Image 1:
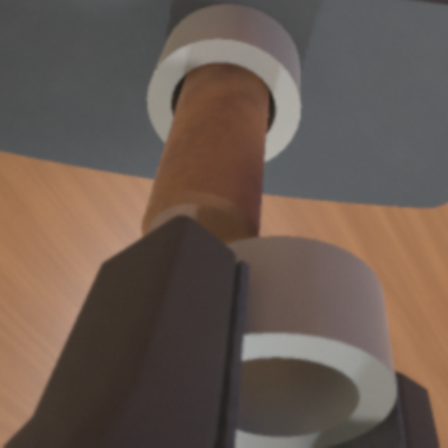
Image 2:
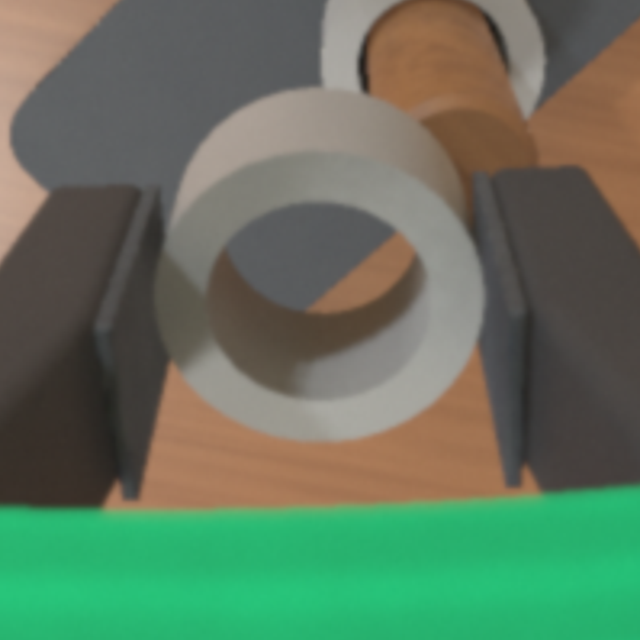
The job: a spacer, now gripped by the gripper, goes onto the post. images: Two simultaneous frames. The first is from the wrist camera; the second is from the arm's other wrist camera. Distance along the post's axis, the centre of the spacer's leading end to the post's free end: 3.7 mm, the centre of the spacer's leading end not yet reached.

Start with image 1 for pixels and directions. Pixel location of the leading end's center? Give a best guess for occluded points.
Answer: (281, 305)

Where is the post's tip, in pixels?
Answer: (198, 242)

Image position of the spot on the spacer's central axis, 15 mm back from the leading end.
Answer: (279, 397)

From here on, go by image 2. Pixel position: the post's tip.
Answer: (459, 175)

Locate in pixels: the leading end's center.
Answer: (321, 225)

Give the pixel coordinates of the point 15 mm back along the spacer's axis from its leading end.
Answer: (318, 302)

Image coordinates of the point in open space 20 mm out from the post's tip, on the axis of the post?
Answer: (481, 272)

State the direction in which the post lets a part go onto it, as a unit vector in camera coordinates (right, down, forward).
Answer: [-0.02, -0.33, 0.95]

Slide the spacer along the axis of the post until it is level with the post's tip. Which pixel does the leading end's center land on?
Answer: (321, 209)

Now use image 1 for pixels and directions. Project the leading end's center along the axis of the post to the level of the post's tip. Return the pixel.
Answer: (281, 285)

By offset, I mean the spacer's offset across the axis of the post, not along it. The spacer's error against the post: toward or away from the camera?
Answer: Away

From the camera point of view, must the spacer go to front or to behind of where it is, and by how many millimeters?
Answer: To front, 7.0 mm
